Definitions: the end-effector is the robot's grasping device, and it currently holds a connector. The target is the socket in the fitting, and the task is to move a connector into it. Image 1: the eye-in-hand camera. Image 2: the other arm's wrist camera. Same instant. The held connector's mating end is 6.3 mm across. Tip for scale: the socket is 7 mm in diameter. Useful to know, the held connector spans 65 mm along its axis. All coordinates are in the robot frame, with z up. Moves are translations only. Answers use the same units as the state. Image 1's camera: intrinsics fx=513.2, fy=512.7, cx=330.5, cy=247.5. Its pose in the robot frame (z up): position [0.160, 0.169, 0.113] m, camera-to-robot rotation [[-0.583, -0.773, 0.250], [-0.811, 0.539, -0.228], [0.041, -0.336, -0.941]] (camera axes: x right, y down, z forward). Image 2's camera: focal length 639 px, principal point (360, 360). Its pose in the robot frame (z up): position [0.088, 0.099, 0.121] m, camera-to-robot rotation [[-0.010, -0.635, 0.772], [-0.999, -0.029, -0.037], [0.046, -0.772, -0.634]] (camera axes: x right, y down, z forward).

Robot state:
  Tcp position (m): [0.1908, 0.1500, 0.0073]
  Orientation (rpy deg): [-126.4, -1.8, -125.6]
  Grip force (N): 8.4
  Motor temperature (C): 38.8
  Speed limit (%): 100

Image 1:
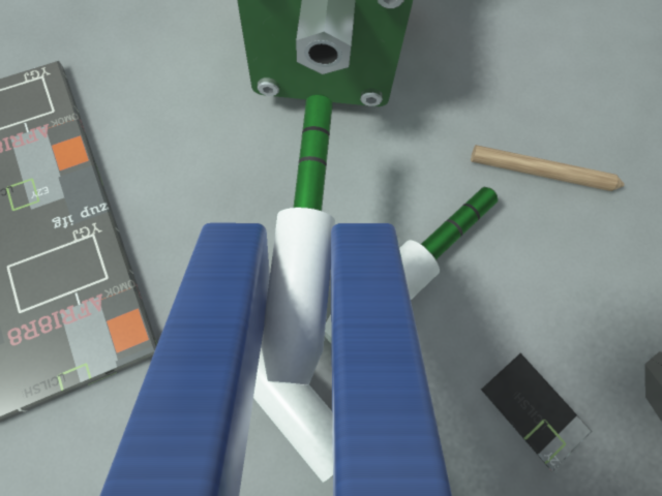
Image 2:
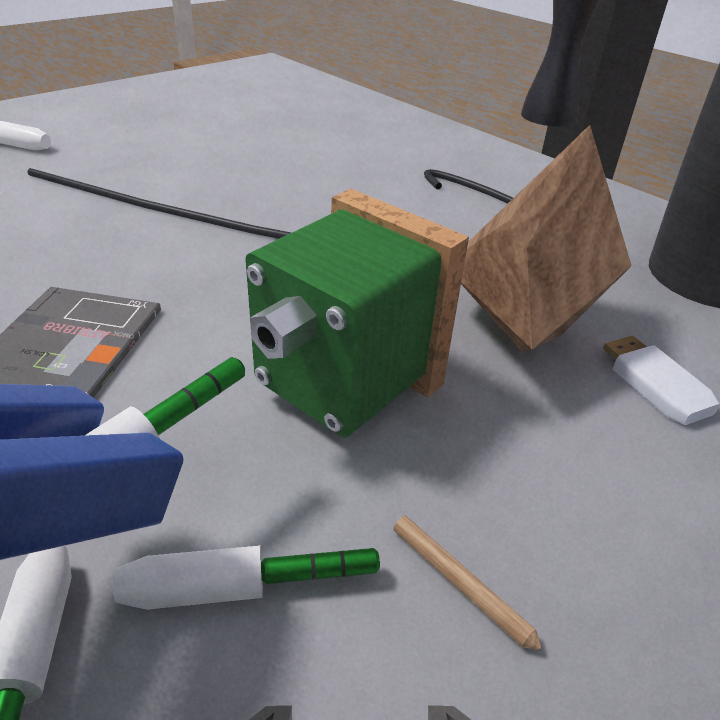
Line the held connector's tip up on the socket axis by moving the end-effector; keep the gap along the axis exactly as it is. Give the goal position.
[0.1909, 0.1502, 0.0109]
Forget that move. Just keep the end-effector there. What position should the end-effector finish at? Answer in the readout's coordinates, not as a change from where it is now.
[0.1908, 0.1500, 0.0073]
